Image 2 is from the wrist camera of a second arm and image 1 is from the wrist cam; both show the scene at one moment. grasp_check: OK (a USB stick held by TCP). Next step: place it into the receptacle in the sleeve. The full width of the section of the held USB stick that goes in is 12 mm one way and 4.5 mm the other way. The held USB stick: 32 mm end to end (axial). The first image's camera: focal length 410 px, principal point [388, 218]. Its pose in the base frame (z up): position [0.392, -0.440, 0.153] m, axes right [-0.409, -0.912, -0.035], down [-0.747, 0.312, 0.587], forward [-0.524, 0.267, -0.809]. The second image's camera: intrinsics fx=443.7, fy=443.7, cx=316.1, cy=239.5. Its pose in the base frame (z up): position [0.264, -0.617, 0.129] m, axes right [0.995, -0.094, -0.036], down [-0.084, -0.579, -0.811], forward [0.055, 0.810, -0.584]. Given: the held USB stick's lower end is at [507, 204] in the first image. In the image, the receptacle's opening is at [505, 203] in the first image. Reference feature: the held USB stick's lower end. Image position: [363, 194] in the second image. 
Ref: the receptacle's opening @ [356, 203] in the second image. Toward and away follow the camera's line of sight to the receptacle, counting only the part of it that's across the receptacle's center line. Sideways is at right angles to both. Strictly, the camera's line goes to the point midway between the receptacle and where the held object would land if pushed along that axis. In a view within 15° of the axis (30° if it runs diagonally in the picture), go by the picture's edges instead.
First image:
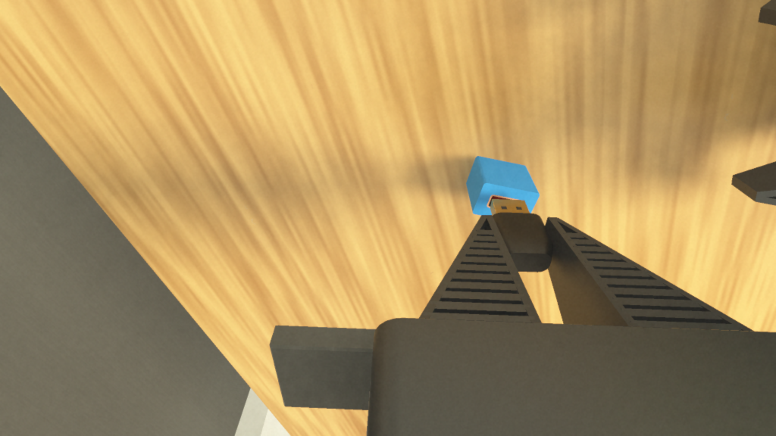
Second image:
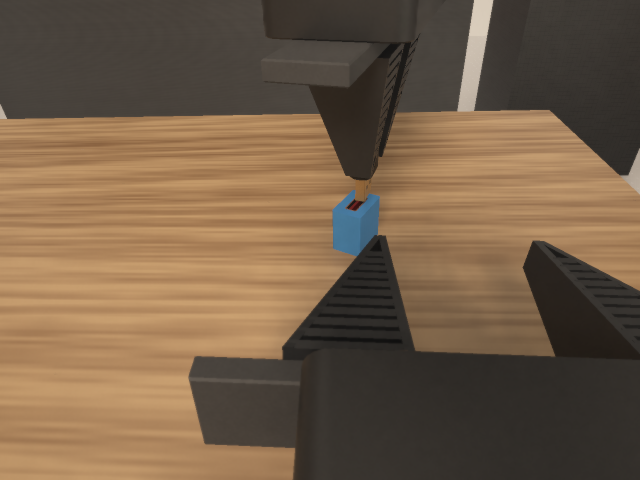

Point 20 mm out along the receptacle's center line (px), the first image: [517, 236]
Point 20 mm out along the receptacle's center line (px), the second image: [357, 164]
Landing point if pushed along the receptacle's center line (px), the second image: [363, 203]
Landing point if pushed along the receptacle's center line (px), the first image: [504, 197]
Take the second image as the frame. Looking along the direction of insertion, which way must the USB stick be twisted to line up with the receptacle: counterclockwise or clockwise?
clockwise
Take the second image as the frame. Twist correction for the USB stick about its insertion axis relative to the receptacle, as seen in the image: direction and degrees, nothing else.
clockwise 10.6°
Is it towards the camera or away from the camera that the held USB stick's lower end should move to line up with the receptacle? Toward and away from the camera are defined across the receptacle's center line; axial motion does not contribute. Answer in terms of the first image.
Away
